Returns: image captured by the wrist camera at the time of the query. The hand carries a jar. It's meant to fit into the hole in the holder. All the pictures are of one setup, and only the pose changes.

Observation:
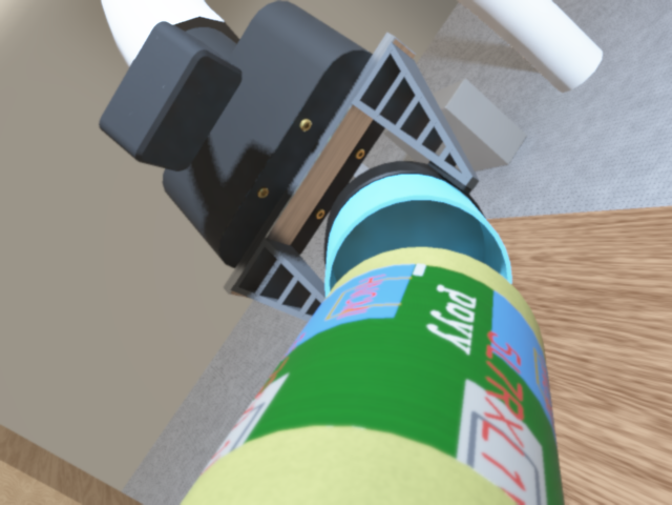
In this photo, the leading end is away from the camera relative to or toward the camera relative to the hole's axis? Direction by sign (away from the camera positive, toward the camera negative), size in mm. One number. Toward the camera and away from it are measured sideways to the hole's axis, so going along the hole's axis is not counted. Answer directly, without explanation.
-7
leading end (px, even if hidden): [425, 354]
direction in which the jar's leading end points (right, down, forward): [0.24, -0.29, 0.93]
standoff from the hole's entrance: 64 mm

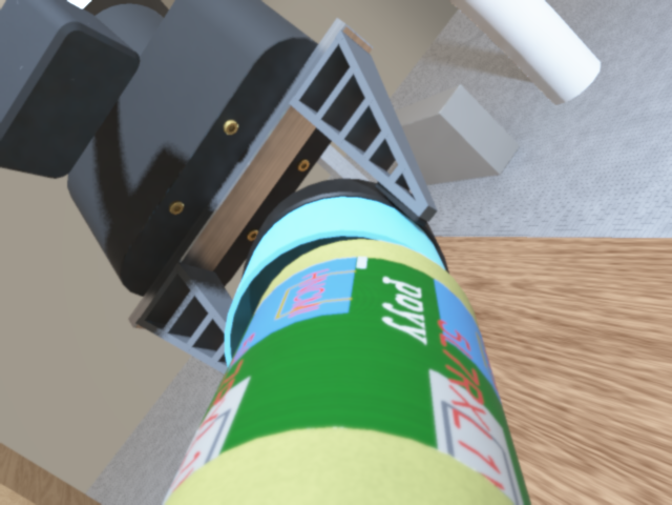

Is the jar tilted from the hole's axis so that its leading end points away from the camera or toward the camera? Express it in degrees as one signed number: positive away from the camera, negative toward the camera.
-1

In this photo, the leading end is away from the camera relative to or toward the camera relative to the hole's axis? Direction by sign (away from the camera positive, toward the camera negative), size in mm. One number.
-4
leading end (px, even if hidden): [364, 344]
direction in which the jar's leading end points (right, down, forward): [0.08, -0.32, 0.95]
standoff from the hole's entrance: 7 mm

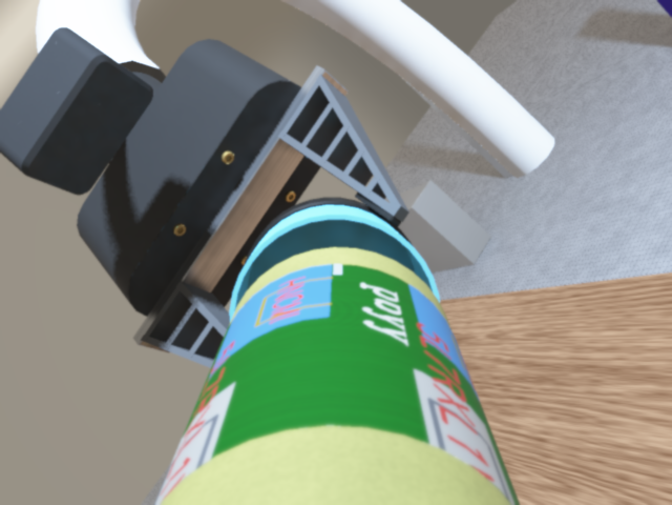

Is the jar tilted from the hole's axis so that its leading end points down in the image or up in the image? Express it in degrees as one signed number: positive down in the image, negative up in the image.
-9

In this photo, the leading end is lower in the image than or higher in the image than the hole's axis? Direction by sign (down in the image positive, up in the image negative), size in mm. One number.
0
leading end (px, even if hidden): [339, 352]
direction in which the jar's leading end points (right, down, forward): [0.01, -0.29, 0.96]

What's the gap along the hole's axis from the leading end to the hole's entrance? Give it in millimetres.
Can't tell exactly from nearly end-on: about 24 to 45 mm. A side view would settle it.

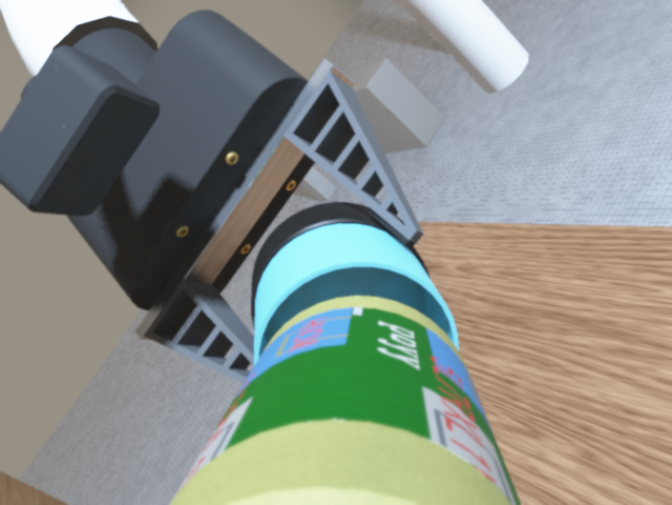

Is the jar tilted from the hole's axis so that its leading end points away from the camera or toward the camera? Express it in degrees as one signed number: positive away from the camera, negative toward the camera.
13

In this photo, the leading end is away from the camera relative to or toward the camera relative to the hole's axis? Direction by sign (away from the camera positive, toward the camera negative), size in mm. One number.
-8
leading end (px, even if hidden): [361, 402]
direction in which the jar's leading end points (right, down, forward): [0.07, -0.14, 0.99]
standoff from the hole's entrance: 35 mm

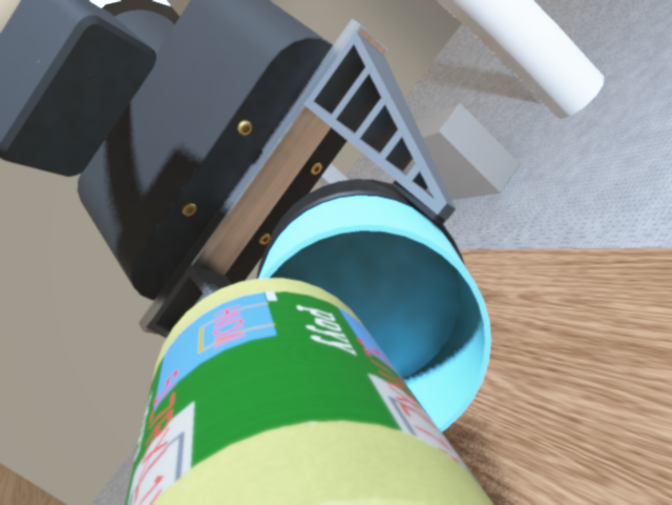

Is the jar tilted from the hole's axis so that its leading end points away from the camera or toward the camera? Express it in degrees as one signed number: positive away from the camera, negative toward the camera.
5

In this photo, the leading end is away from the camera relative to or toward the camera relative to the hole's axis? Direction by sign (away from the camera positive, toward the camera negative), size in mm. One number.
10
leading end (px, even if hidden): [268, 384]
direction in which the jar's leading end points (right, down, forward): [-0.18, -0.20, 0.96]
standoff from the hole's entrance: 6 mm

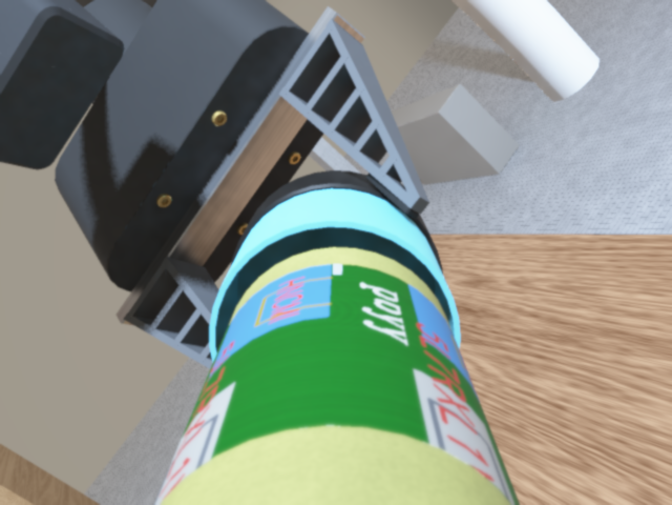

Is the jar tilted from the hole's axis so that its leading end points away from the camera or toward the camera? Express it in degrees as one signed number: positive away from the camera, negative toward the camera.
0

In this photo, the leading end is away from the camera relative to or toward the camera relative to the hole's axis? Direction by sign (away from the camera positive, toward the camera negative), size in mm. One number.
1
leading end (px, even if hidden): [339, 352]
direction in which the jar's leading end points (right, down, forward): [0.01, -0.29, 0.96]
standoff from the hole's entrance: 3 mm

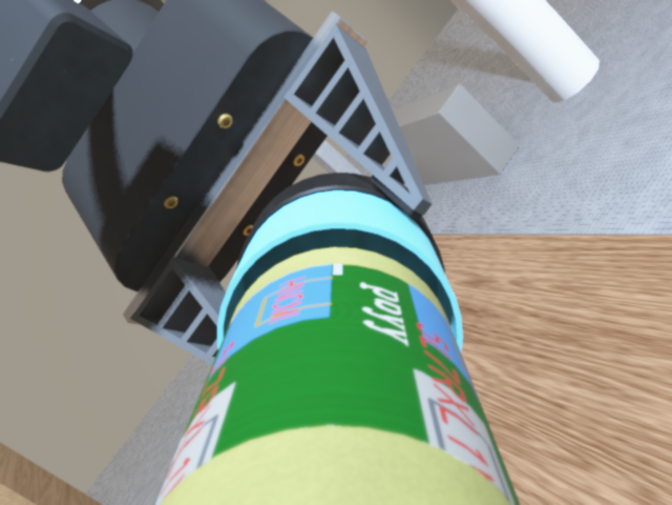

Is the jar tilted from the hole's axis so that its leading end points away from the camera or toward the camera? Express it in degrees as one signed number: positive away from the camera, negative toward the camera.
0

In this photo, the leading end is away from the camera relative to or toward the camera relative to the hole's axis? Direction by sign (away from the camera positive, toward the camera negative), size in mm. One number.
0
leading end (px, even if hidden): [339, 352]
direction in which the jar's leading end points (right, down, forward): [0.01, -0.29, 0.96]
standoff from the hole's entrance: 7 mm

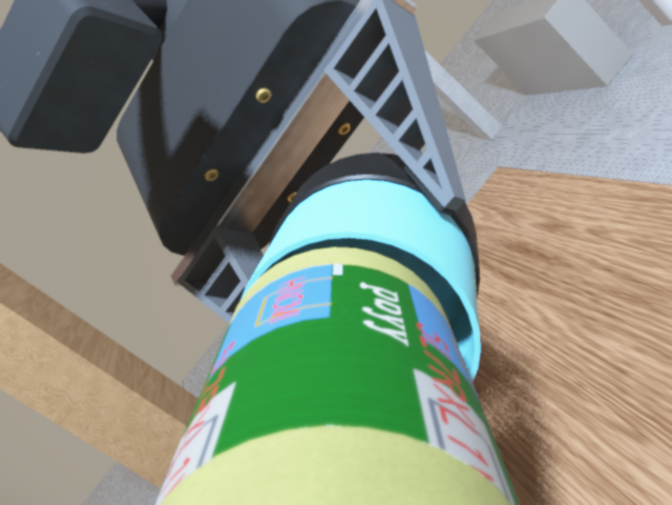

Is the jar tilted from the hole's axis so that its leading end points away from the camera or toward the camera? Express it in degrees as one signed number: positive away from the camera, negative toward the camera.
10

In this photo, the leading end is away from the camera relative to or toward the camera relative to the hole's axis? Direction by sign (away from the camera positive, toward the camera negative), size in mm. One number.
-1
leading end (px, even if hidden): [339, 352]
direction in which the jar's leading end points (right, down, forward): [0.01, -0.29, 0.96]
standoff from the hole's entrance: 7 mm
